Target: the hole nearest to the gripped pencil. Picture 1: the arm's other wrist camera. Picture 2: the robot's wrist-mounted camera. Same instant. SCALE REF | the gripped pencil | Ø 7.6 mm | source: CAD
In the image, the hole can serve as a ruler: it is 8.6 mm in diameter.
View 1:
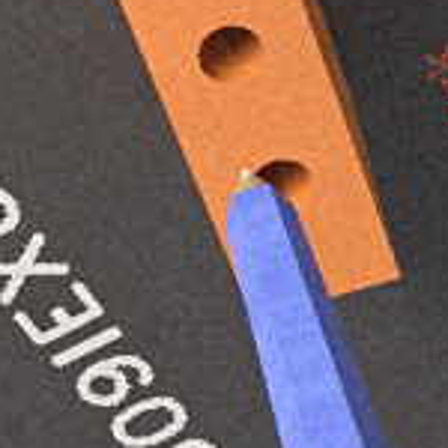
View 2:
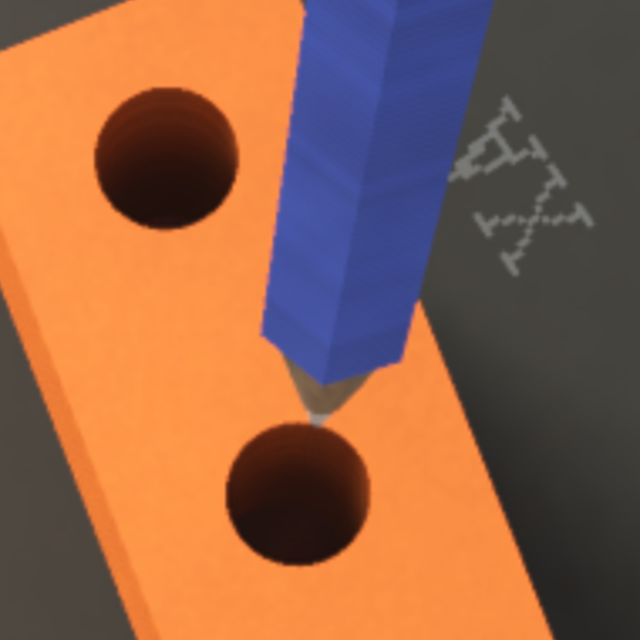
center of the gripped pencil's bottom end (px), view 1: (246, 172)

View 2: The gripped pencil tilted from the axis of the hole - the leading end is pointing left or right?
left

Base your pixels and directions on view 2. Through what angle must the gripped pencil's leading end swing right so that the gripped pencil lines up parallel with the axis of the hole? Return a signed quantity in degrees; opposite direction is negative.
2
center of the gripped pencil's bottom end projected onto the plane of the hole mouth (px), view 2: (296, 502)

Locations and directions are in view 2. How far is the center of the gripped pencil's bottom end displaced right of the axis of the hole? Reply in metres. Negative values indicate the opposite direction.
0.000

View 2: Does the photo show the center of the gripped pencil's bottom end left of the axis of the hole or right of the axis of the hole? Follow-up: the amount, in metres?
0.000 m

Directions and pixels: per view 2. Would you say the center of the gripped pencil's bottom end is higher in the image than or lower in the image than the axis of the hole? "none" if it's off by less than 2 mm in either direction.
none

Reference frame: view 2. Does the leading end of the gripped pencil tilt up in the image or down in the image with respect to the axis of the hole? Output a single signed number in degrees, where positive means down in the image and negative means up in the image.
12
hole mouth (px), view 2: (298, 494)
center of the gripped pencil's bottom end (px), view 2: (317, 418)
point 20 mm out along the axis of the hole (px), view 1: (242, 136)
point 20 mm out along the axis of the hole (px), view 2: (313, 433)
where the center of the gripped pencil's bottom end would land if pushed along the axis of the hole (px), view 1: (230, 58)
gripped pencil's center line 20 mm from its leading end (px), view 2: (352, 239)
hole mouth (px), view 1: (231, 55)
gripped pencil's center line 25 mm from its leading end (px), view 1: (275, 264)

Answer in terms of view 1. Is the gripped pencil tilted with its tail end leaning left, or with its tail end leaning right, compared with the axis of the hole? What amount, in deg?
4 deg right

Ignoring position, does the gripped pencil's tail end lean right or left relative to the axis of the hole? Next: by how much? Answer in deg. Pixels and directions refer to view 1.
4 deg right
